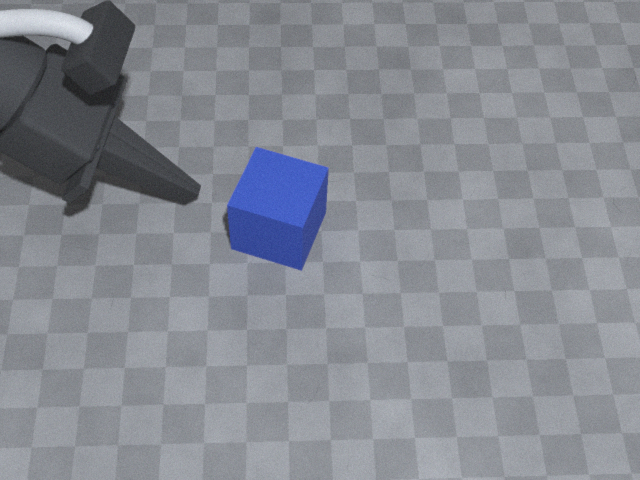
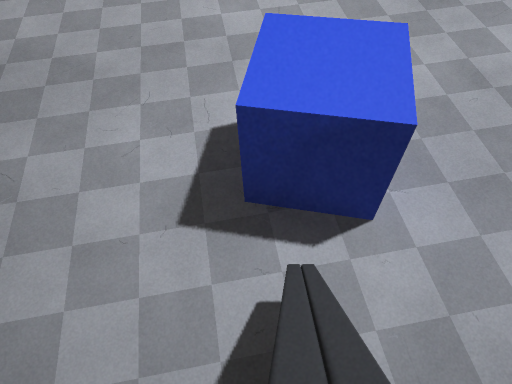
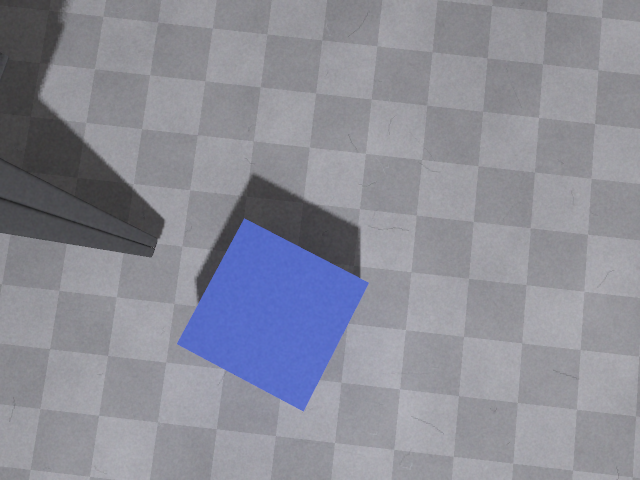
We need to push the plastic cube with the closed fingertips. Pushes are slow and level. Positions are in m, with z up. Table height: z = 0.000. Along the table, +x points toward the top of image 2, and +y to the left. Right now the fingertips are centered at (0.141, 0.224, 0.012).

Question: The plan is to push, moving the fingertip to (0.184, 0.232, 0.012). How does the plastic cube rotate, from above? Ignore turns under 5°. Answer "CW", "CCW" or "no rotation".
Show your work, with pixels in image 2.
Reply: The push goes from (300, 288) to (269, 171).
In image 2, it goes mostly up.
The center of mass is at (320, 118). Projected to the push's height, it's at (316, 142).
The push's line passes left of the center of mass.
Pushing up, left of the center of mass, turns it clockwise.
Answer: CW
